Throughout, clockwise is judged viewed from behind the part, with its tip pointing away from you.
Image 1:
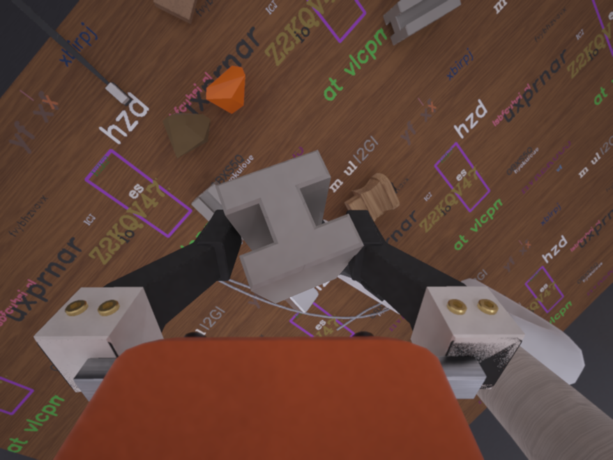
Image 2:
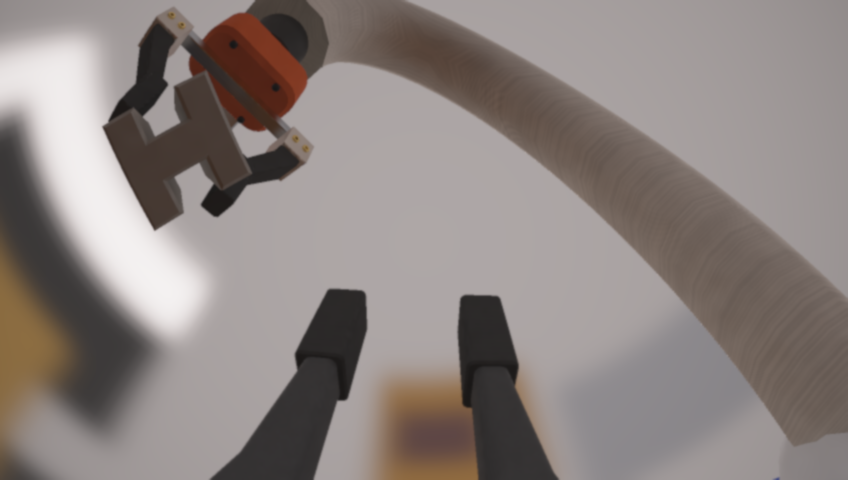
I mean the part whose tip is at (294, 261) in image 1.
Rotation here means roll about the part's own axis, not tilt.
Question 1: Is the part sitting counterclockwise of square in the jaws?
Yes
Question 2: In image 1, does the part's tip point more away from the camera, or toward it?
Away
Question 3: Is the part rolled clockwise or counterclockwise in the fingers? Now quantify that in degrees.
22 deg counterclockwise
